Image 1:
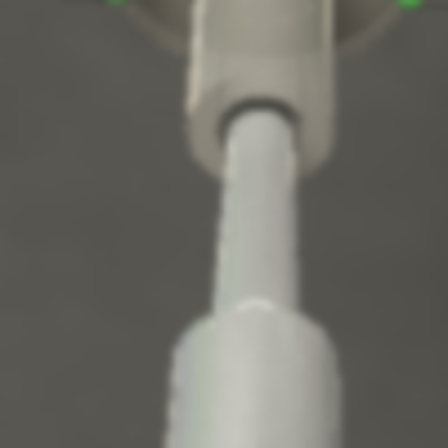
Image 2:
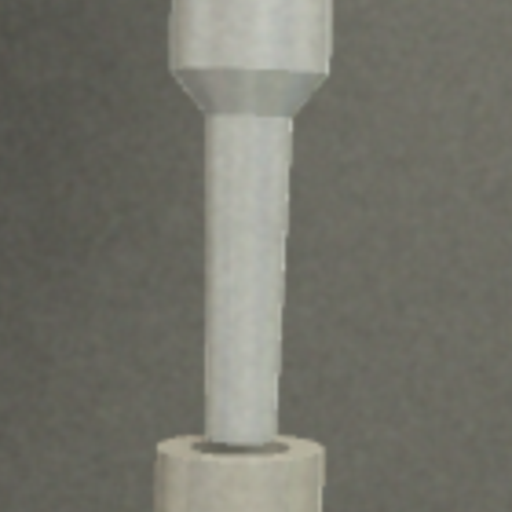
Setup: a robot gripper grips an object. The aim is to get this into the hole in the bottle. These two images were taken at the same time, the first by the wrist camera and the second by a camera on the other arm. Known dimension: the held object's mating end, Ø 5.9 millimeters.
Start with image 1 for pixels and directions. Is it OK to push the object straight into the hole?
Yes. It's lined up and straight, so slide it straight in.
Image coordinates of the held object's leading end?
(260, 136)
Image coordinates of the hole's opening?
(260, 131)
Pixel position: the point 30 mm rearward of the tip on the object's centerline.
(254, 421)
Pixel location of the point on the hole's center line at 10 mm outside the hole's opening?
(259, 215)
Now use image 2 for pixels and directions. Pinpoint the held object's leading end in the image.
(240, 438)
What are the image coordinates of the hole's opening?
(240, 447)
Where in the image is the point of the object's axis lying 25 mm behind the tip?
(249, 72)
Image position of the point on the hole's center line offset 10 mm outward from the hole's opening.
(244, 301)
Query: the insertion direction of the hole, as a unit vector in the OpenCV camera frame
[-0.03, 1.00, 0.01]
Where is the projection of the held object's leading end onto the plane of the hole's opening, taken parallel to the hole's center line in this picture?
(240, 447)
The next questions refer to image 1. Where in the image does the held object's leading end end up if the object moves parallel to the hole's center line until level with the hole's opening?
(260, 131)
